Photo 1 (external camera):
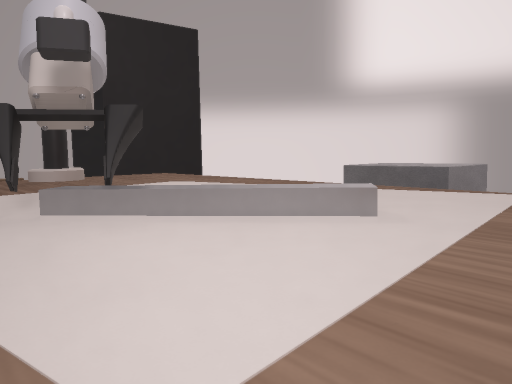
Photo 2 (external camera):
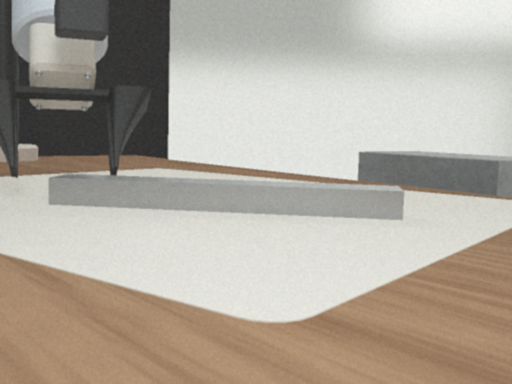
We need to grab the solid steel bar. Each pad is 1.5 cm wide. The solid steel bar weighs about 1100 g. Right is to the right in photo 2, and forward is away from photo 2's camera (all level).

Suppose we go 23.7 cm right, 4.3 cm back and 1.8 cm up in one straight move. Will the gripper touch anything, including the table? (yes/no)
yes
